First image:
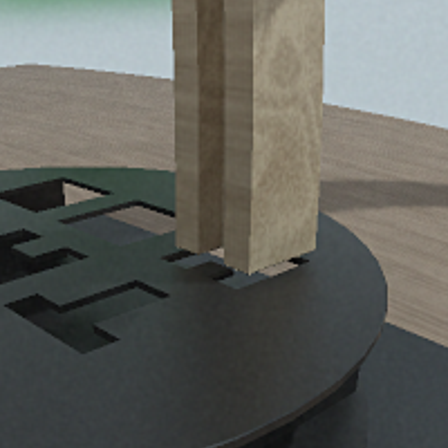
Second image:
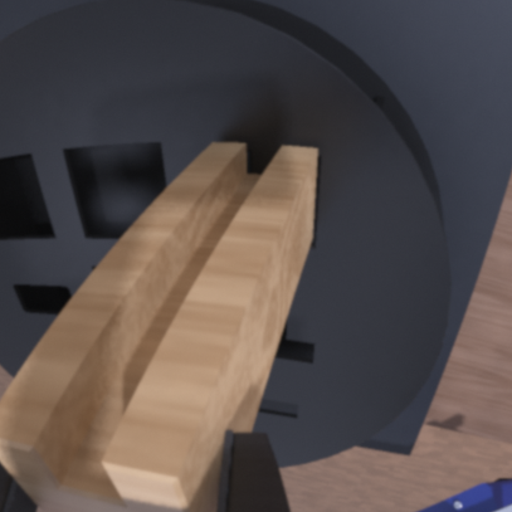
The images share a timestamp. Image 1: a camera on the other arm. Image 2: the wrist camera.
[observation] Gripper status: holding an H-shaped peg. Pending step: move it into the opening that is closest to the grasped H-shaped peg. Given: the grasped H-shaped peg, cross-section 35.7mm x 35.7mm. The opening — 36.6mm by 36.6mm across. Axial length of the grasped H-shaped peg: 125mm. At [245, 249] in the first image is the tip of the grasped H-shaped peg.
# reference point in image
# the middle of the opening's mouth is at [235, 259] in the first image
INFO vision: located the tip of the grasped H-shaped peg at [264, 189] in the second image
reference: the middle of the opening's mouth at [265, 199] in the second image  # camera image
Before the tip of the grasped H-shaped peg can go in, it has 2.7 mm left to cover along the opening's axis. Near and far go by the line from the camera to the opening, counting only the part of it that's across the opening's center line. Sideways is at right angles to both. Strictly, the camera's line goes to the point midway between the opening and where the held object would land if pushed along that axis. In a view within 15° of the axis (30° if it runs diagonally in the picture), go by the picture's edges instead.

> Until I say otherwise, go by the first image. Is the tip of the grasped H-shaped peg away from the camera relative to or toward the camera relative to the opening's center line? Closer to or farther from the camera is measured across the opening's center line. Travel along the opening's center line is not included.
Away

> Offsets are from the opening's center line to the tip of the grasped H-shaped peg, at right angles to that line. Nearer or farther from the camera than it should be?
farther

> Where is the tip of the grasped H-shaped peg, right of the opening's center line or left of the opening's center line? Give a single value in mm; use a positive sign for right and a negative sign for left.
3.7

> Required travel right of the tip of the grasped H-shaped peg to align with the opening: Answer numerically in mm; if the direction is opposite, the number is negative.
-3.7

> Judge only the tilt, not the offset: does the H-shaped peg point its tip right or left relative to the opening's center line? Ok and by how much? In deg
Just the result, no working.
0 degrees
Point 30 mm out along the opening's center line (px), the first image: [236, 177]
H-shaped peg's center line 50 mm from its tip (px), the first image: [248, 111]
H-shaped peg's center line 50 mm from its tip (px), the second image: [221, 264]
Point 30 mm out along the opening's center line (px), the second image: [242, 238]
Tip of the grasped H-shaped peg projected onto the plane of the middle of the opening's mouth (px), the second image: [266, 186]
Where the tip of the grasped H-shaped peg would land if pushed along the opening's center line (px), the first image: [245, 256]
